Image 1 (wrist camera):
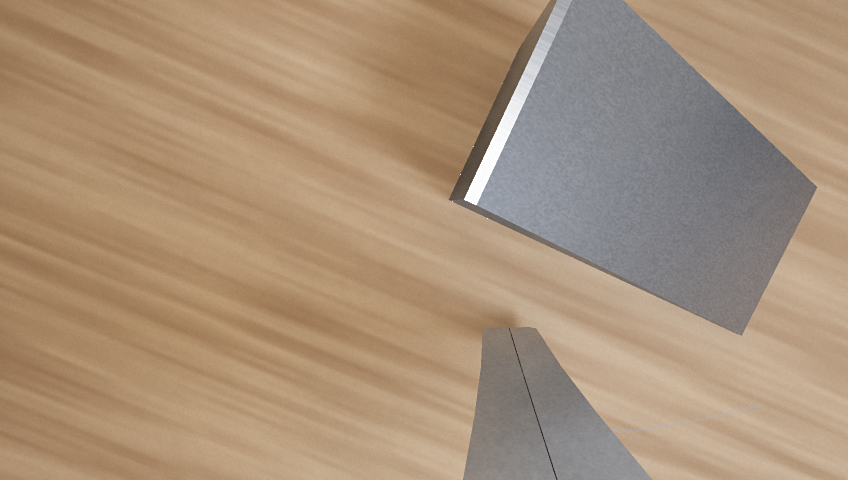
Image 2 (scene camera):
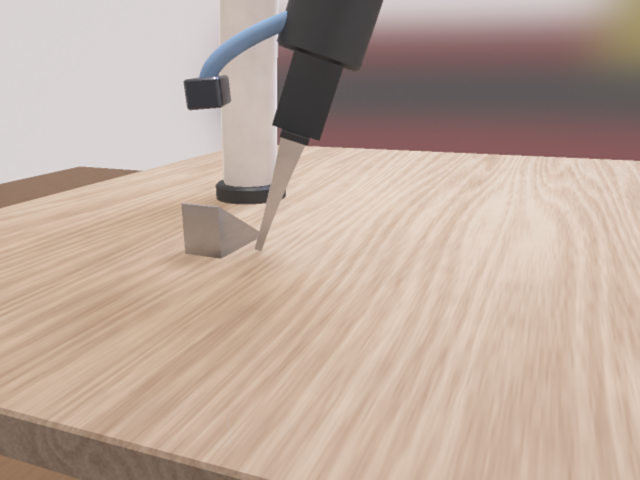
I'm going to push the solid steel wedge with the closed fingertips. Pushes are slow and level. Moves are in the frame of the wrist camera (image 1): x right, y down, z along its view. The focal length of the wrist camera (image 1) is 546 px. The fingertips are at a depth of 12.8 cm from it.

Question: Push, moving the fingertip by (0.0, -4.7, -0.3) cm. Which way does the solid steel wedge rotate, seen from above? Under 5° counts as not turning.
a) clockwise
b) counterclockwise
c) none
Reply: a

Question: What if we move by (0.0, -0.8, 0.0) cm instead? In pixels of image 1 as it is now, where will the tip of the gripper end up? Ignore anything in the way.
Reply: (507, 304)
